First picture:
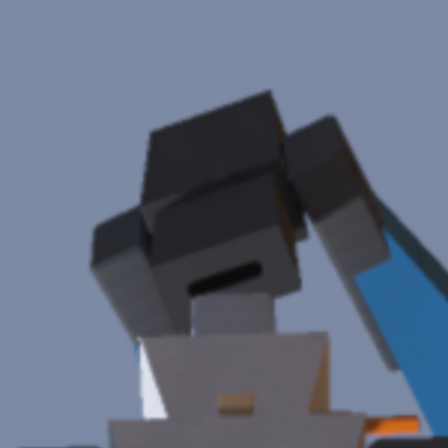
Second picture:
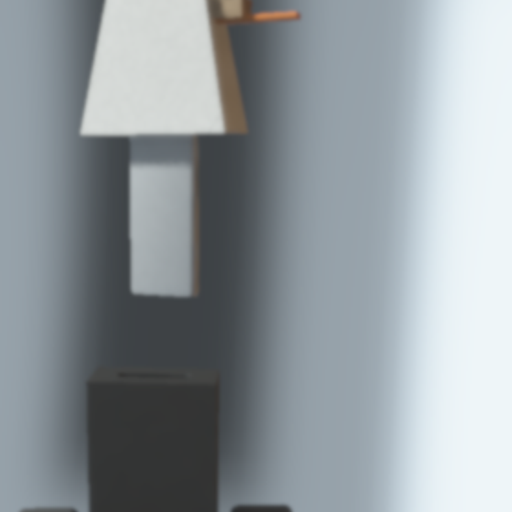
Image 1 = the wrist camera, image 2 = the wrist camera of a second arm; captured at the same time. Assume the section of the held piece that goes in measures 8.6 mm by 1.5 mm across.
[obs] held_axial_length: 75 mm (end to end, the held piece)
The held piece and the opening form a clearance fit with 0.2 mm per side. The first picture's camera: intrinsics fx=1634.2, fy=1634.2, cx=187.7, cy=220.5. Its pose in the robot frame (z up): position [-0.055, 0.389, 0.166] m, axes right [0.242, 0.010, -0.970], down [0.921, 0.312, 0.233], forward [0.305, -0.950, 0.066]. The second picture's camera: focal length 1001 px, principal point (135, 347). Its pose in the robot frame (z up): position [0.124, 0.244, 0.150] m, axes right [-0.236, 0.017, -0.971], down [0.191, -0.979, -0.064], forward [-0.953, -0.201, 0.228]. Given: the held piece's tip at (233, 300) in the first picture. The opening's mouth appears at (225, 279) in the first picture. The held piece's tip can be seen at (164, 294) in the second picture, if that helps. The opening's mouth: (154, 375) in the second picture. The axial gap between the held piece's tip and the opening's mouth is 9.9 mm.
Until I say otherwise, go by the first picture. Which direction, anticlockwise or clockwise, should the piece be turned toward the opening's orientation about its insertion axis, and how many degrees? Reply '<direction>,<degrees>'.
anticlockwise,18
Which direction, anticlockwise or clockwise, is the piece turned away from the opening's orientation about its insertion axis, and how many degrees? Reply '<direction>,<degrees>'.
clockwise,18
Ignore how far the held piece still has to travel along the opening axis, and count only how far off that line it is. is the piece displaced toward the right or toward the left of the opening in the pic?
toward the right
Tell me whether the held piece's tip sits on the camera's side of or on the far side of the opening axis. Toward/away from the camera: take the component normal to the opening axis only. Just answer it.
camera's side
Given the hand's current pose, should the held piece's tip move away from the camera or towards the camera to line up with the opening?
away
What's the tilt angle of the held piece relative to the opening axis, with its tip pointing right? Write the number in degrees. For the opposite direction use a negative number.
0
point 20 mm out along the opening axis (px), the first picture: (226, 349)
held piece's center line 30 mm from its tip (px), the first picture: (236, 423)
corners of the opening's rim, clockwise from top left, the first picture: (186, 284), (259, 259), (265, 274), (191, 299)
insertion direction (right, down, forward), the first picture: [0.02, -0.32, 0.95]
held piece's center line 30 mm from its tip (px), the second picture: (163, 35)
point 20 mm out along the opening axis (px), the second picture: (153, 210)
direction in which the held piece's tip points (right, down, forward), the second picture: [0.01, 0.98, 0.19]
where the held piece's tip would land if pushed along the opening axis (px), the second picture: (164, 373)
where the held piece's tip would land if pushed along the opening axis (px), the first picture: (232, 268)
